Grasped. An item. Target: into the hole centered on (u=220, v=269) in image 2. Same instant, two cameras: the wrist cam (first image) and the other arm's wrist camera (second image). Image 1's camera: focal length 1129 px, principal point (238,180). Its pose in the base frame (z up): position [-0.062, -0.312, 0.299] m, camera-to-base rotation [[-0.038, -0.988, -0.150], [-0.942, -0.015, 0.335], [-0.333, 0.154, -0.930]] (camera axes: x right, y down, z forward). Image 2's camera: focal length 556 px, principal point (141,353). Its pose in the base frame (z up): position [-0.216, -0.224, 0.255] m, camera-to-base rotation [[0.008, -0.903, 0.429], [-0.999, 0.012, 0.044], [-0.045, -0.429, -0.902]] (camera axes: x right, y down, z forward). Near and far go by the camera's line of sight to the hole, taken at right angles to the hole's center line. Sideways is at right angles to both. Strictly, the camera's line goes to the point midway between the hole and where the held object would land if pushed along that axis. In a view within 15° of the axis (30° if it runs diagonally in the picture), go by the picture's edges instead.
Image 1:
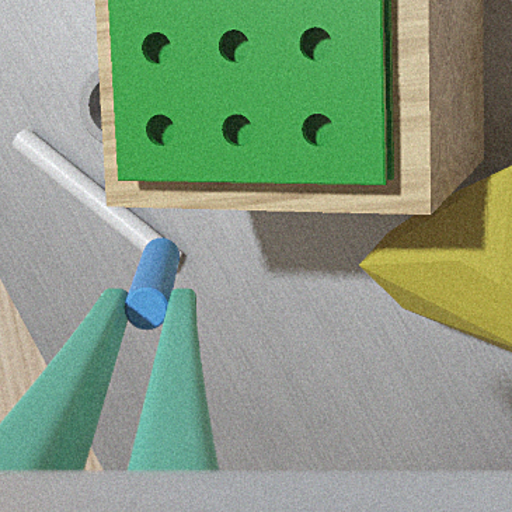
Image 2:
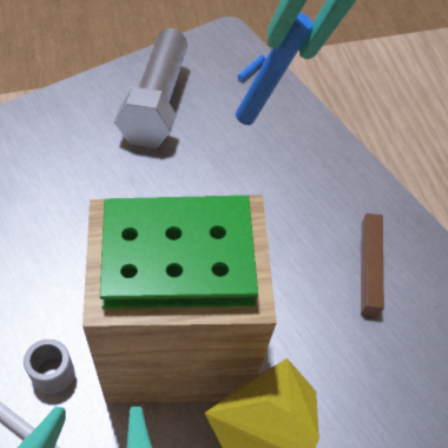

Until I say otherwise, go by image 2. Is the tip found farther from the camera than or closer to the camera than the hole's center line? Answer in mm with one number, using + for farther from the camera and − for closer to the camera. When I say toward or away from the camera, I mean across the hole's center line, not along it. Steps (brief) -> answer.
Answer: Image 2: tip at (244,118), hole at (220,269)
Image 1: tip at (161,255), hole at (317,130)
Let g be the gap along the axis, d the offset away from image 2's camera, and s the offset to the right in image 2
s ≈ 0.5 mm
In image 2 it looks 39.5 mm out along the axis: 0.56 g + 0.83 d = 39.5
In image 1 it looks 28.5 mm out along the axis: 0.29 g - 0.51 d - 0.81 s = 28.5
Solving: g = 83.9 mm, d = -9.0 mm
Final answer: -9.0
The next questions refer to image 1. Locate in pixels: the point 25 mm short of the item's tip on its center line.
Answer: (148,302)
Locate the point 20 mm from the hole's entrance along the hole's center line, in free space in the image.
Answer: (291,141)
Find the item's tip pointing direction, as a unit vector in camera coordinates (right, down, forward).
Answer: [0.00, -0.17, 0.98]
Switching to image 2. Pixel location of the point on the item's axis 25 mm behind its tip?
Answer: (295,32)
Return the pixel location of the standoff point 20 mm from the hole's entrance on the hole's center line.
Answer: (224,238)
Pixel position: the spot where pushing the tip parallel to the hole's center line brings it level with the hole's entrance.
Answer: (218,288)
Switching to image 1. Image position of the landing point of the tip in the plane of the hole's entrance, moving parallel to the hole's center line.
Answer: (314,172)
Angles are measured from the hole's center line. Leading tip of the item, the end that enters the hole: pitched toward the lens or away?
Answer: Away
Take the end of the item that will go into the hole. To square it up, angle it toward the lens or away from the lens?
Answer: Toward the lens
